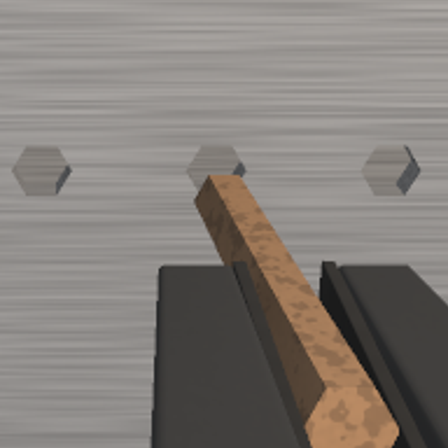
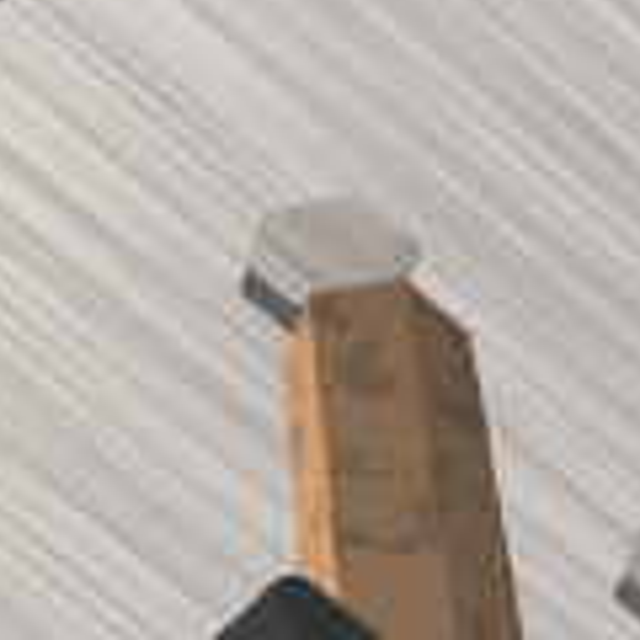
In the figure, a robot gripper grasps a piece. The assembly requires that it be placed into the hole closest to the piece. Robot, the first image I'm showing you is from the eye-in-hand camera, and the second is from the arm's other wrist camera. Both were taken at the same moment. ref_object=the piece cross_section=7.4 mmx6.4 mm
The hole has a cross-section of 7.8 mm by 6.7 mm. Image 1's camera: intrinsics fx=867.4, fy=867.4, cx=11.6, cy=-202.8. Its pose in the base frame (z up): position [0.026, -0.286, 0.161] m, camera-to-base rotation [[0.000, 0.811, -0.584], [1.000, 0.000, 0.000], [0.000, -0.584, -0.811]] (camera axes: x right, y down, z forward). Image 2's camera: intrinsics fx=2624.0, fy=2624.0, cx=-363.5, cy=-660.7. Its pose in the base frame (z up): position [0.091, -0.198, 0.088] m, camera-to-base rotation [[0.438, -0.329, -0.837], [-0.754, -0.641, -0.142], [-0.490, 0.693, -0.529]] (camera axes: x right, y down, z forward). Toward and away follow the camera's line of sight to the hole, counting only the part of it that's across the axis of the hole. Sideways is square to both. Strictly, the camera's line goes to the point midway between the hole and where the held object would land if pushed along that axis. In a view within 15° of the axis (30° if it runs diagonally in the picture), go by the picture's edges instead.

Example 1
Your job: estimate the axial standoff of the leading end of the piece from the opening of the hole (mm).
5.4 mm
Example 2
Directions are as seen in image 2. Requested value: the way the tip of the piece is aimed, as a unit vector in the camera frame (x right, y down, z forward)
[0.16, -0.39, 0.91]
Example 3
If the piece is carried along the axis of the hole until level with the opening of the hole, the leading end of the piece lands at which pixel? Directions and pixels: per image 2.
[350, 261]
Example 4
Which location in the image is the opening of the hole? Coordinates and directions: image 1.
[216, 170]
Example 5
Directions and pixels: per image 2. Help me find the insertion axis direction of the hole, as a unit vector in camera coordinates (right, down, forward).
[0.07, -0.30, 0.95]
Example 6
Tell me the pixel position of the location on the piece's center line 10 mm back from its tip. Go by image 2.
[402, 552]
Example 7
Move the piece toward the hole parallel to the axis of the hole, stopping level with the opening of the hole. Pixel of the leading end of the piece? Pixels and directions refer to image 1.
[213, 177]
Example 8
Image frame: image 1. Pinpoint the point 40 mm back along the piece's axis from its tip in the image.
[350, 429]
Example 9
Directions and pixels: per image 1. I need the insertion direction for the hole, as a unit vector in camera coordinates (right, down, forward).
[0.00, -0.11, 0.99]
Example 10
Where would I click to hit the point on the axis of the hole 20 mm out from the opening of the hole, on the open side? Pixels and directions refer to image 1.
[260, 272]
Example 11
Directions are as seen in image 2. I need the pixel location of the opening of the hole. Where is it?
[329, 269]
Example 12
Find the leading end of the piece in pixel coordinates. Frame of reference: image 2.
[375, 347]
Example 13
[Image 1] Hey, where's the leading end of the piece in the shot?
[224, 201]
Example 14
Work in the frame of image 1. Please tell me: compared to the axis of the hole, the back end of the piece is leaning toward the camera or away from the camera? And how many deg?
Toward, 7.4 deg
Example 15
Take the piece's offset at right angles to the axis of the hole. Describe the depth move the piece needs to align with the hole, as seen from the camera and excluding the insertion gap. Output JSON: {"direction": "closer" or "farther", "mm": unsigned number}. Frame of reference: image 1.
{"direction": "closer", "mm": 0.7}
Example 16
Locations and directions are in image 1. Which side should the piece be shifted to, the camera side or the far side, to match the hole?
The camera side, 0.7 mm.
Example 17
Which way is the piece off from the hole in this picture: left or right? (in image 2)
right
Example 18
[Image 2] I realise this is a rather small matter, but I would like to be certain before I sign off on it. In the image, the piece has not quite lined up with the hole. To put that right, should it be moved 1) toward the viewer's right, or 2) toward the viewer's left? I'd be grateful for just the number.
2
